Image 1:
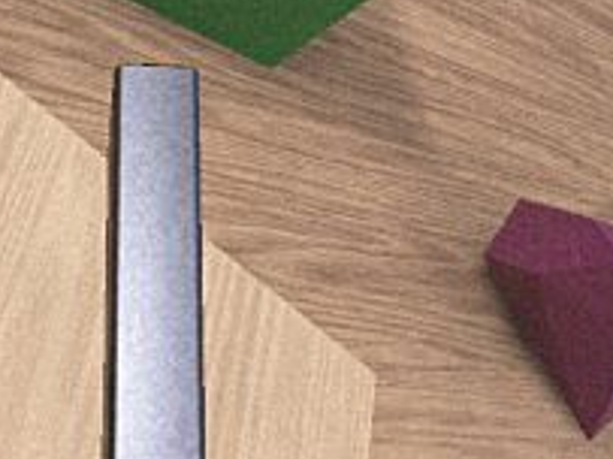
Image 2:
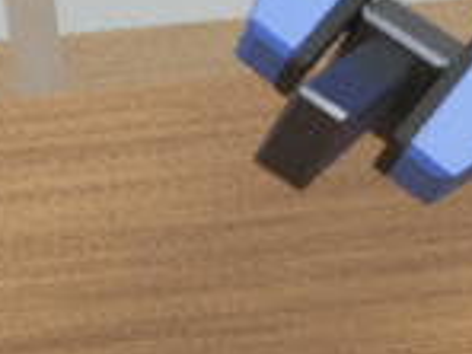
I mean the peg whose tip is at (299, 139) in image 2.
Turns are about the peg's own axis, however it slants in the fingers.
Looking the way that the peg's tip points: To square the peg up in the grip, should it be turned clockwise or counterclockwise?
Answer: Counterclockwise
